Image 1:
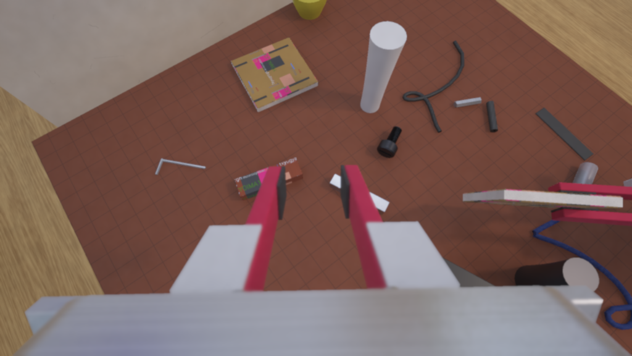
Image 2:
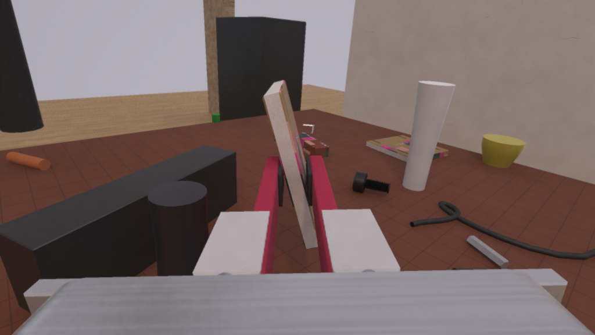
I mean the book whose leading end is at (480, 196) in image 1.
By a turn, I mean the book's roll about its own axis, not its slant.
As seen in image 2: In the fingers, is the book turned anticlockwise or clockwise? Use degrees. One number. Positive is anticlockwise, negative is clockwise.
13

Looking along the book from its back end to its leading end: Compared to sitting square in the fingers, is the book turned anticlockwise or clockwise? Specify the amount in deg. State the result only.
anticlockwise, 13°

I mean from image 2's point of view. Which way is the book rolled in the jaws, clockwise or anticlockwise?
anticlockwise

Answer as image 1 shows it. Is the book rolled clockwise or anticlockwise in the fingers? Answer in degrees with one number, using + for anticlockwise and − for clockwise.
-13
